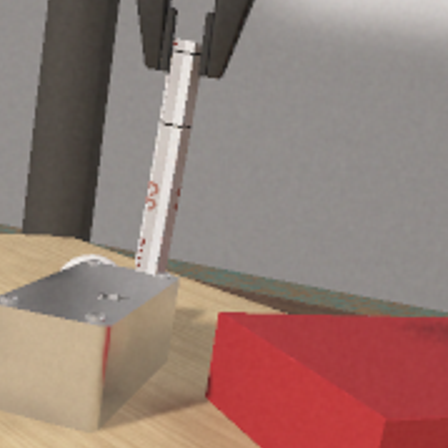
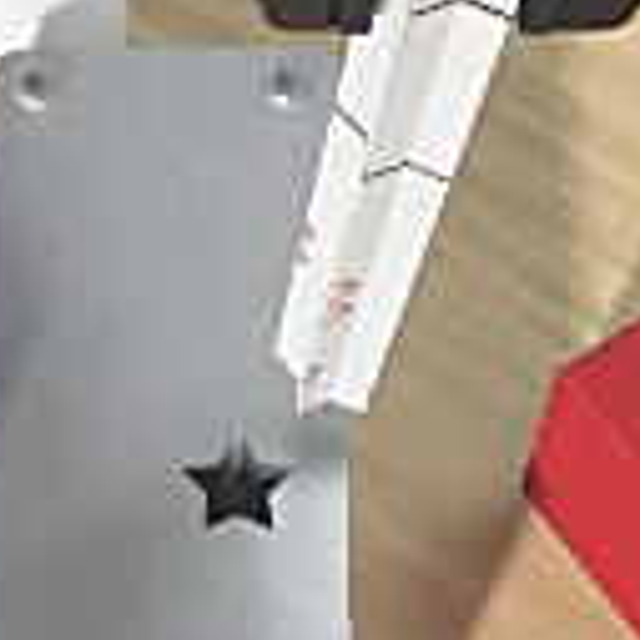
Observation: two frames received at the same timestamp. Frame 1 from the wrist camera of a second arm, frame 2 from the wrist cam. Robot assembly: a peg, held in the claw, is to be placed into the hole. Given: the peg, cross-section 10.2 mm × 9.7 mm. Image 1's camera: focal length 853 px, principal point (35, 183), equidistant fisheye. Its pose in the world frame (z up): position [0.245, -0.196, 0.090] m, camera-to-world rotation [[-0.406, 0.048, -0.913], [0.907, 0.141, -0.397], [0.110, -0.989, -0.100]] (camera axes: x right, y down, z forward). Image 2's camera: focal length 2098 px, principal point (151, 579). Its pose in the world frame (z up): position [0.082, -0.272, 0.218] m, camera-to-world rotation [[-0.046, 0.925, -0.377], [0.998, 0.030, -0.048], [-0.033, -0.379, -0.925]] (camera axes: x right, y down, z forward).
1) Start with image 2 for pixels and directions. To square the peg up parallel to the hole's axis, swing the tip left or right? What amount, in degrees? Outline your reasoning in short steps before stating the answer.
Tip at (328, 369)
50 mm back along its center line: (410, 107)
If it were straight, that would be at (359, 47)
The difference has a component of 54.3 px right
At about 13.75 px/mm, that's 54.3 / 13.75 = 3.9 mm
Its back end leans asin(3.9 / 50) = 4° that way, so its tip points left
Final answer: Right, 4°
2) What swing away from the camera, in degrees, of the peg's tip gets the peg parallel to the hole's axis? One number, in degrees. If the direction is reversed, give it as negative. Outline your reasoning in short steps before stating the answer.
Tip at (328, 369)
50 mm back along its center line: (410, 107)
If it were straight, that would be at (359, 47)
The difference has a component of 54.1 px toward the camera
At about 11.43 px/mm, that's 54.1 / 11.43 = 4.7 mm
Its back end leans asin(4.7 / 50) = 5° that way, so its tip points away from the camera
Final answer: -5
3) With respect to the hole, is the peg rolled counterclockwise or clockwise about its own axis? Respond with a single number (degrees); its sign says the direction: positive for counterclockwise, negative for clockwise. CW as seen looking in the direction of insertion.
1
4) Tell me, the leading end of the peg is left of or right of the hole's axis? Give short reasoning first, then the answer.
Tip at (328, 369), hole at (238, 486)
Gap along the axis ≈ 8.8 mm
Pushed straight in, it lands at (324, 411)
Its miss has a component of 82.0 px right
Scale that way ≈ 10.15 px/mm
Offset = 82.0 / 10.15 = 8.1 mm
Final answer: Right
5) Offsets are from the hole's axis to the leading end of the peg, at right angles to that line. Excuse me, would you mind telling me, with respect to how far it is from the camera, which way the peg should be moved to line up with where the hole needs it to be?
Nearer the camera
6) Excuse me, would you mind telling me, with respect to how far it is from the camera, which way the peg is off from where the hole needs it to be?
Too far from the camera
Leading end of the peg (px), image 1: (148, 270)
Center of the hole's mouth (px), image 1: (112, 296)
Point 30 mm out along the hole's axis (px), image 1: (124, 201)
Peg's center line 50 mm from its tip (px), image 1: (176, 114)
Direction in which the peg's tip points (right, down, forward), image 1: [-0.14, 0.97, 0.22]
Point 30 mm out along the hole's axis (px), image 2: (240, 337)
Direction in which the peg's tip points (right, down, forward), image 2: [-0.04, 0.28, 0.96]
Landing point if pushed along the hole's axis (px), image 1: (145, 297)
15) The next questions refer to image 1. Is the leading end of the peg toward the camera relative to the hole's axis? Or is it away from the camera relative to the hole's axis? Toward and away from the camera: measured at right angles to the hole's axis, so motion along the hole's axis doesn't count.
Away
